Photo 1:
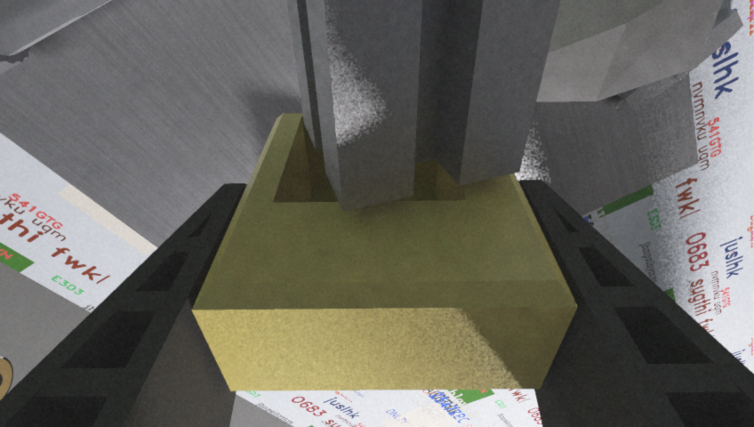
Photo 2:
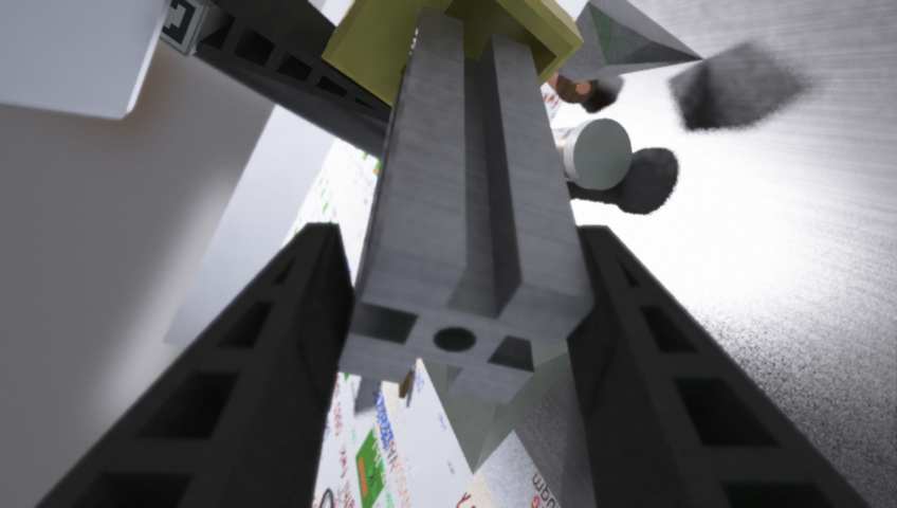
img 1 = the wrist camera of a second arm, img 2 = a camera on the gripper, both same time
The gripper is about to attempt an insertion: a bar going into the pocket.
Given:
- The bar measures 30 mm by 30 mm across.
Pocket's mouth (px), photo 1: [370, 151]
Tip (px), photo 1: [400, 145]
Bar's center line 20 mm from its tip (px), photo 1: [403, 29]
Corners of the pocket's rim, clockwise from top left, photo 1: [301, 116], [442, 114], [466, 200], [272, 202]
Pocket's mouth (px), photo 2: [476, 64]
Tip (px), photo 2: [457, 78]
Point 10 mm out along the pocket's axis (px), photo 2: [477, 80]
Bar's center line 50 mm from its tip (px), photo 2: [456, 186]
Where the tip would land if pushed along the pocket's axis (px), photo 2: [457, 74]
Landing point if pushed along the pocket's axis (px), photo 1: [400, 157]

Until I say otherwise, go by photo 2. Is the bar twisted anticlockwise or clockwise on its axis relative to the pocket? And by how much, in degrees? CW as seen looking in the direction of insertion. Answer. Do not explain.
Anticlockwise, 19°

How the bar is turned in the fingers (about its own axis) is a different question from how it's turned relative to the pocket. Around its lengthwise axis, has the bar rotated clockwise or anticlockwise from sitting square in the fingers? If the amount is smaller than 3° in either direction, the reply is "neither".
Clockwise

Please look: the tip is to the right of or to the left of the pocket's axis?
Left

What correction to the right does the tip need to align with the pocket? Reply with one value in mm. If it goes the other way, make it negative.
6

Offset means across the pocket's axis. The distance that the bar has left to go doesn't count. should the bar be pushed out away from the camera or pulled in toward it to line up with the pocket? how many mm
pulled in toward the camera, 3 mm

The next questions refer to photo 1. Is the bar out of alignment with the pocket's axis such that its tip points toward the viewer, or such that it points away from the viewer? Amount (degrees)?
0°
